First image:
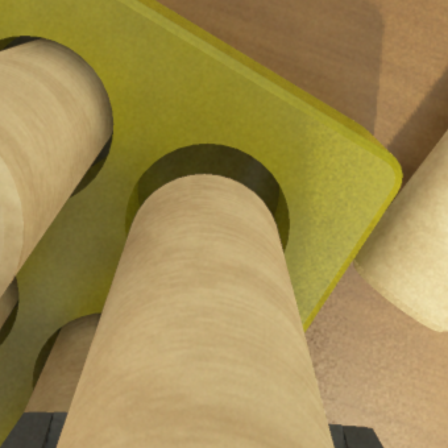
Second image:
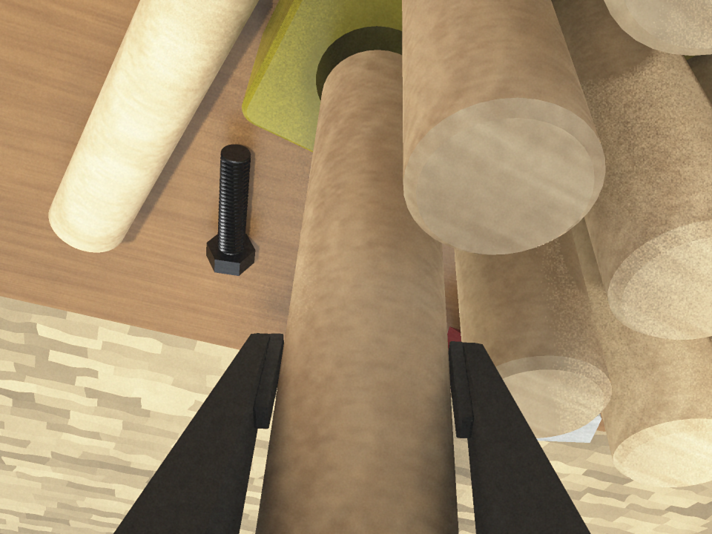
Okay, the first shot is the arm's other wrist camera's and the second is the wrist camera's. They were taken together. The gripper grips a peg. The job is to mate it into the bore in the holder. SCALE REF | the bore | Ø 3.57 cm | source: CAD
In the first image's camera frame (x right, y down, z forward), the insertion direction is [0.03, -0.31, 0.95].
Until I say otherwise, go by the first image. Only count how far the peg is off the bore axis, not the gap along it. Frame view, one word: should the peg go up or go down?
up
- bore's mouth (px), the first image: [207, 226]
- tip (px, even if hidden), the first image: [203, 247]
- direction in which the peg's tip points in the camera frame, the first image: [0.03, -0.31, 0.95]
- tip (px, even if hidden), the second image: [377, 97]
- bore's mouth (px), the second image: [376, 84]
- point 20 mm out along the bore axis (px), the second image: [374, 123]
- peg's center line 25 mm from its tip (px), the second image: [375, 151]
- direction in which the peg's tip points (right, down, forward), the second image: [0.05, -0.72, 0.69]
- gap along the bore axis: 10.6 mm
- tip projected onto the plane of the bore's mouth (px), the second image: [378, 77]
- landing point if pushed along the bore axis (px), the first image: [204, 235]
